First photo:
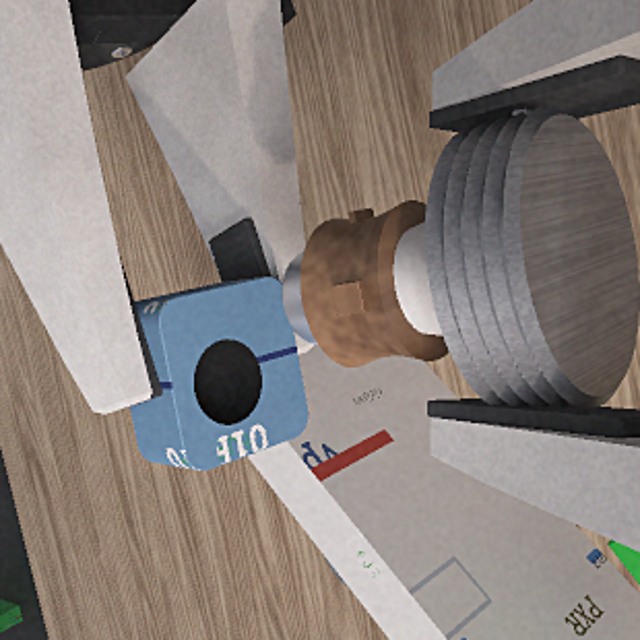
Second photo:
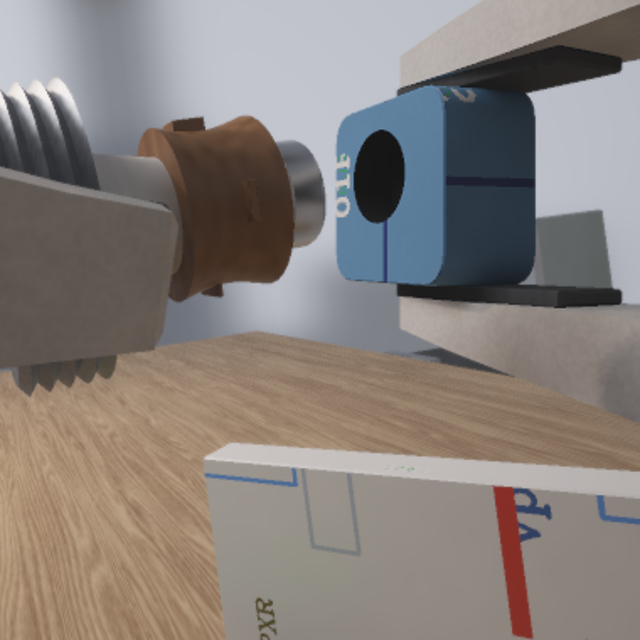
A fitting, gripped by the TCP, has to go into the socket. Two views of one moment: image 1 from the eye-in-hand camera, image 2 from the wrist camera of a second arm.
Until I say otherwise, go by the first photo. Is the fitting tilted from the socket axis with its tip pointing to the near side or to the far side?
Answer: near side
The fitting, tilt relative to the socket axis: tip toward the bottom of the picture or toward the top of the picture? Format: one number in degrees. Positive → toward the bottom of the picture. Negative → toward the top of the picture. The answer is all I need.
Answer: 4
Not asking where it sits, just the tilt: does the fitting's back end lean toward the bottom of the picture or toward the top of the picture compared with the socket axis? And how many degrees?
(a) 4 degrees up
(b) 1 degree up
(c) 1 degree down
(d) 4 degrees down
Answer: a
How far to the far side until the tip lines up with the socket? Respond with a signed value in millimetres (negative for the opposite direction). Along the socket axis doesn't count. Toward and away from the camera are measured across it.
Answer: -2
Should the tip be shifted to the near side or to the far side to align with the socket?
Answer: near side
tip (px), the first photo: [310, 298]
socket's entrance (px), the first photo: [228, 381]
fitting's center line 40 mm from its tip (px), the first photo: [550, 260]
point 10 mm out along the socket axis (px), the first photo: [263, 382]
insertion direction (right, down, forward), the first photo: [-0.55, 0.04, 0.84]
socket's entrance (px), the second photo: [377, 176]
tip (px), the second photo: [298, 192]
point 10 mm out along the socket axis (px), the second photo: [324, 175]
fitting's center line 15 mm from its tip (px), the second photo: [203, 209]
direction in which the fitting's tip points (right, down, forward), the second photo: [0.95, -0.18, 0.26]
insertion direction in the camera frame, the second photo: [0.97, 0.00, 0.24]
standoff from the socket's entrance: 21 mm
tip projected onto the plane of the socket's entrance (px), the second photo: [426, 195]
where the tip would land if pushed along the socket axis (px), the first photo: [233, 305]
